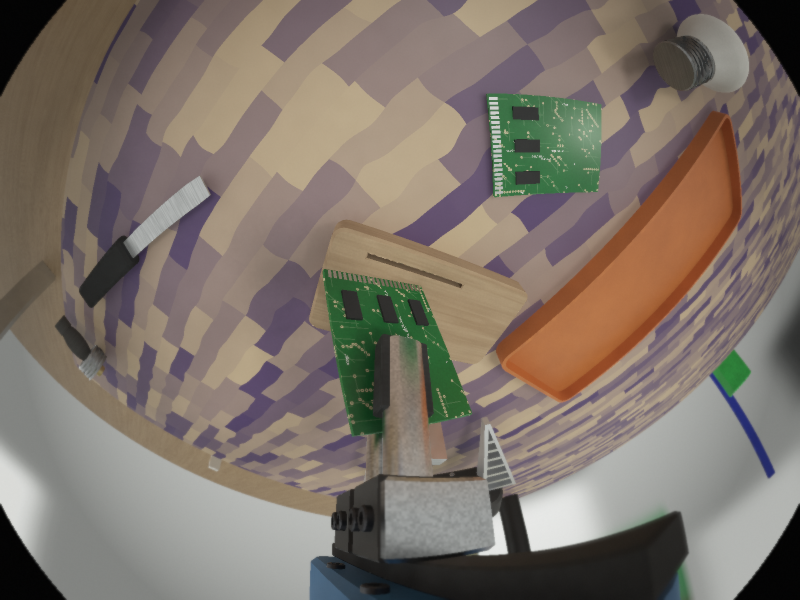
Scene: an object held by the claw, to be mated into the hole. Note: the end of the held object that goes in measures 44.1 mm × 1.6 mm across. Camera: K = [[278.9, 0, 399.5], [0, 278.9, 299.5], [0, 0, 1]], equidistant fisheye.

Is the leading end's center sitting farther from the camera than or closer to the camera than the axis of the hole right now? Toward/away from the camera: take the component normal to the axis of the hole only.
closer
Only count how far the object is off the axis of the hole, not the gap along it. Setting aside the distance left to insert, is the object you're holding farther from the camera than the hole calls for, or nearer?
Nearer
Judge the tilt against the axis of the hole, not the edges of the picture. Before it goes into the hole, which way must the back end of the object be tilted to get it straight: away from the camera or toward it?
The back end must be tilted 19° toward the camera.
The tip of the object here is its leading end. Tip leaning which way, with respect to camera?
Toward the camera.
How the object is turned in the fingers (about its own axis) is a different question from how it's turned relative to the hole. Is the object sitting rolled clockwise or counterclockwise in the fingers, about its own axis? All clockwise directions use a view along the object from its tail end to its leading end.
clockwise
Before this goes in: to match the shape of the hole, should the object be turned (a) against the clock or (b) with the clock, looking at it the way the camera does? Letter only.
a
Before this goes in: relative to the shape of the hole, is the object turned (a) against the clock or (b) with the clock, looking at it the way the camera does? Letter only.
b
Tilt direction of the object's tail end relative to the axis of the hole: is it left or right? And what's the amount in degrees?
right, 10 degrees
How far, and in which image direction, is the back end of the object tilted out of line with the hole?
10° to the right
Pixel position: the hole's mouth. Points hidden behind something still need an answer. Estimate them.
(417, 272)
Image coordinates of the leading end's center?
(375, 278)
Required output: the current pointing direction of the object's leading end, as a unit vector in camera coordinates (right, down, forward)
[-0.27, -0.78, 0.57]
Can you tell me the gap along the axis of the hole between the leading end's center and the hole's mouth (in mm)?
7 mm
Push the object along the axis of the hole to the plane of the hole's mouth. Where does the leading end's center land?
(375, 269)
